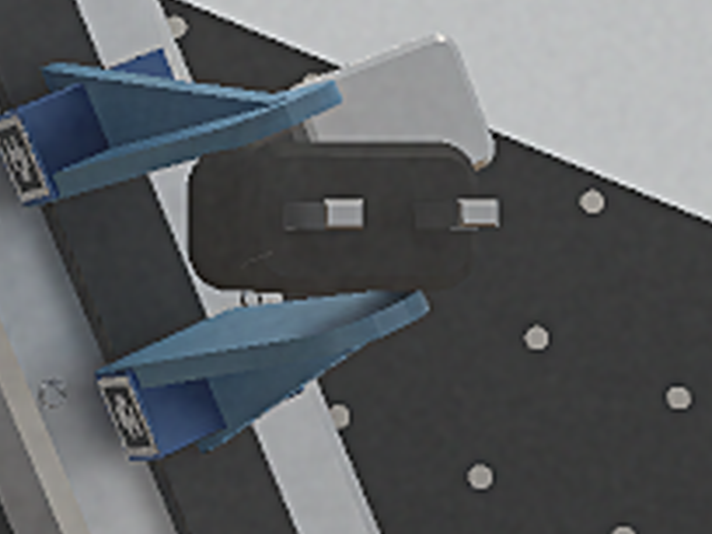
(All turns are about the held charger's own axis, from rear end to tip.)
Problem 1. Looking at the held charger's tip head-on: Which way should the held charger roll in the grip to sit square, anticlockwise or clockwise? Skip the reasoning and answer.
Anticlockwise

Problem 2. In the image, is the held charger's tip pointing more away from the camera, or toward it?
Toward

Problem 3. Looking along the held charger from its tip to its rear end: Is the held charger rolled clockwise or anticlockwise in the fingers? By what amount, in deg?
22° clockwise
